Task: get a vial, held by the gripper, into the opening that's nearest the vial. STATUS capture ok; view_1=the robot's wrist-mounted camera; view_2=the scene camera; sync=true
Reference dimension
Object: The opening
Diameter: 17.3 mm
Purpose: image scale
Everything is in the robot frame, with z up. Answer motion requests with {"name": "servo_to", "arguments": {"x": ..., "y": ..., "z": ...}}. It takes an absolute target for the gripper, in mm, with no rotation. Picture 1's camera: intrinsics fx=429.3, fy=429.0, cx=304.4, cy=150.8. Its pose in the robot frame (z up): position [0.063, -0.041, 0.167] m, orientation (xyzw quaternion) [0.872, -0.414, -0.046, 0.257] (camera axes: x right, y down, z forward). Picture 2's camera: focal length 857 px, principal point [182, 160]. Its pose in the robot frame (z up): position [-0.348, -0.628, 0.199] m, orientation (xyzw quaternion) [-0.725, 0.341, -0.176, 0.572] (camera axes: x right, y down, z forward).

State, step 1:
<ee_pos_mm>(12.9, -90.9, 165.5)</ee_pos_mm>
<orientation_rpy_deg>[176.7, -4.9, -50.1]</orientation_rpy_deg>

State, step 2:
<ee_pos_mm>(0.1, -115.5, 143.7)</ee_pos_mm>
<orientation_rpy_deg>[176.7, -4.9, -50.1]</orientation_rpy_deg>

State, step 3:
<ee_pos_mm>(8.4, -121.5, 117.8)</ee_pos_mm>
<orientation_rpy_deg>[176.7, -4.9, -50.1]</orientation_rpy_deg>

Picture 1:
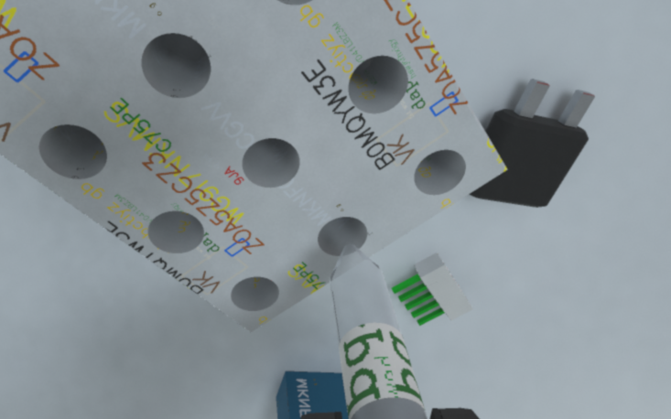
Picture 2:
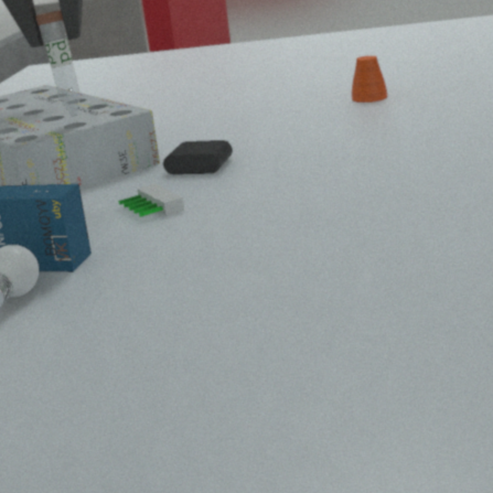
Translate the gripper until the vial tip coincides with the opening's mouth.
{"name": "servo_to", "arguments": {"x": 7.2, "y": -121.5, "z": 110.7}}
